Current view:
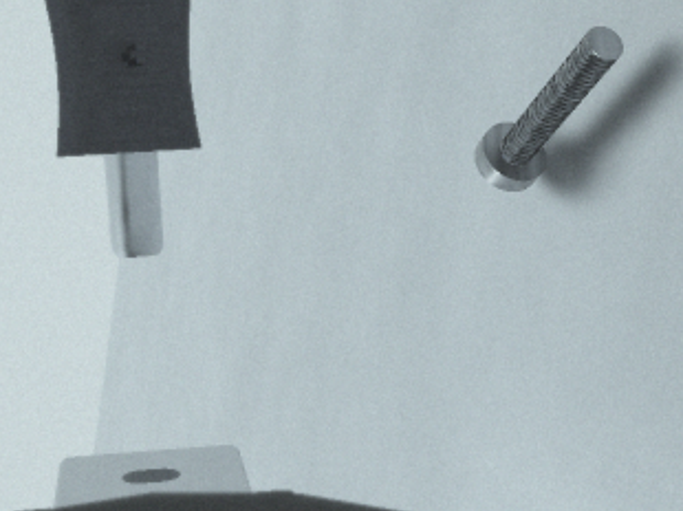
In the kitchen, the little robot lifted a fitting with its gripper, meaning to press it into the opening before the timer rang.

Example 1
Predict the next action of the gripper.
Tilt the fitting's back end 4° closer to the camera, pivoting on its leading end. Turn it 18° clockwise, as seen from its back end. Move the fitting 1.4 mm closer to the camera. Then slide it straight in.
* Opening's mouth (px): [151, 475]
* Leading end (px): [138, 255]
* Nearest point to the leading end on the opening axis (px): [135, 258]
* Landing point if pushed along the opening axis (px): [154, 471]
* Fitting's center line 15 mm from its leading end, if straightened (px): [127, 103]
